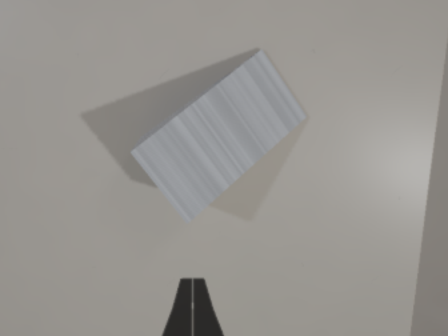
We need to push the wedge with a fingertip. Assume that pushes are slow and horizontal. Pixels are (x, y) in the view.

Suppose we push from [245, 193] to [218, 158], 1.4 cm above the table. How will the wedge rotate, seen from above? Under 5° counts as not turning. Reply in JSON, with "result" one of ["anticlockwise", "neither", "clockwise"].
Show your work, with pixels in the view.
In the view, it goes mostly up.
The center of mass is at [206, 143].
The push's line passes through the center of mass.
Pushing up, through the center of mass, slides it with almost no turn.
Answer: {"result": "neither"}
